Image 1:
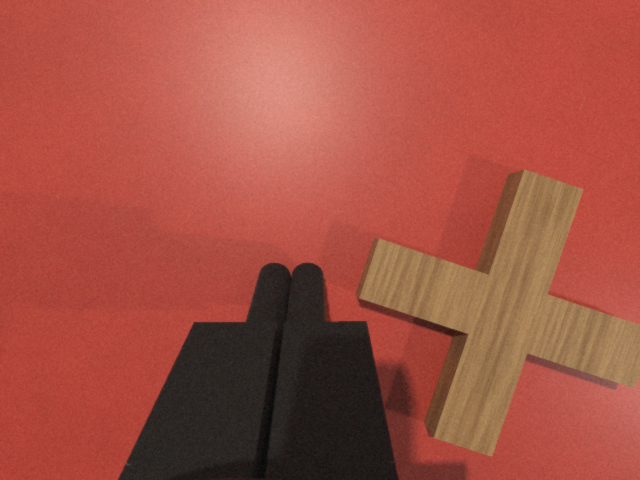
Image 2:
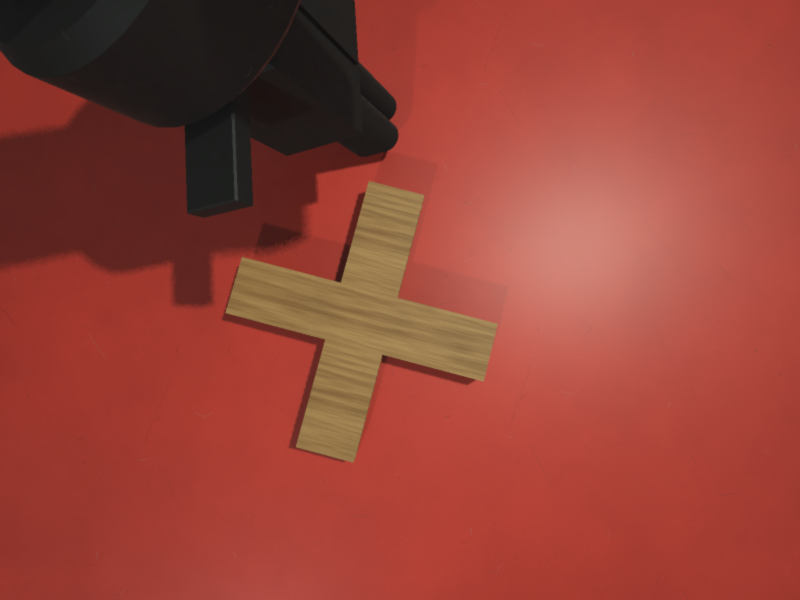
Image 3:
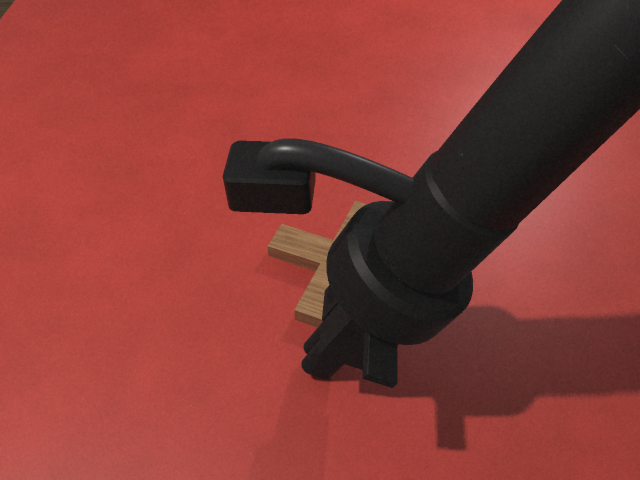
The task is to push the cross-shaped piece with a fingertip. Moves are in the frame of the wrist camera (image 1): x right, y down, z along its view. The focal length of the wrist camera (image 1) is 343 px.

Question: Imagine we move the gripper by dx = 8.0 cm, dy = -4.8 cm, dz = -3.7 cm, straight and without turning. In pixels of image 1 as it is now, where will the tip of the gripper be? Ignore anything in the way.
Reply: (548, 141)

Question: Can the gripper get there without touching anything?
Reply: No

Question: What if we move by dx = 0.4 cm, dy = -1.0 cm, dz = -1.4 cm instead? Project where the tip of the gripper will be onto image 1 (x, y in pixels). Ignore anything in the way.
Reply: (300, 260)
